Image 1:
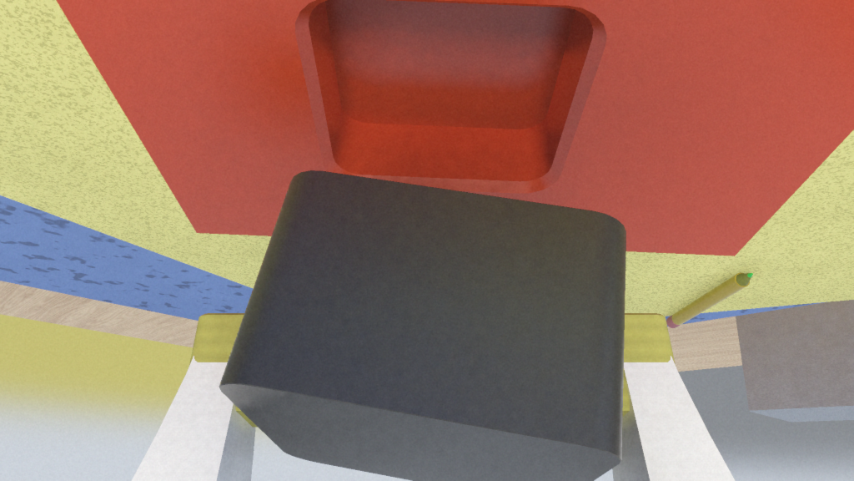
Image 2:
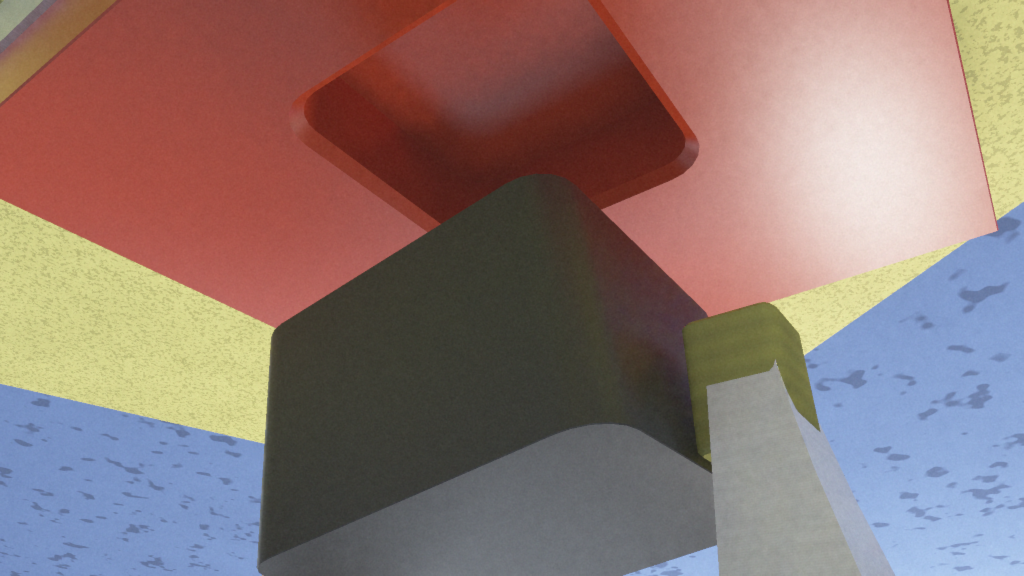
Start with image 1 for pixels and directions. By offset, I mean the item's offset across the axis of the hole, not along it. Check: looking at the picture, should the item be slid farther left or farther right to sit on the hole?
Farther left
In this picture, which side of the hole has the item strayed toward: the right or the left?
It has strayed toward the right.
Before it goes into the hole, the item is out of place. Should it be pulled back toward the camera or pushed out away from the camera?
Pushed out
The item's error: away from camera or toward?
Toward the camera.
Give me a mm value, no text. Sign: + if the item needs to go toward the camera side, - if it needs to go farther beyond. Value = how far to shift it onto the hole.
-0.7
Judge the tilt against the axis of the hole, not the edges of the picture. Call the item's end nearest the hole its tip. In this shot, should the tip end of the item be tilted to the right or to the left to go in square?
It should be tilted to the left.
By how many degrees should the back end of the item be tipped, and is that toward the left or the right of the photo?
7.8°, toward the right.
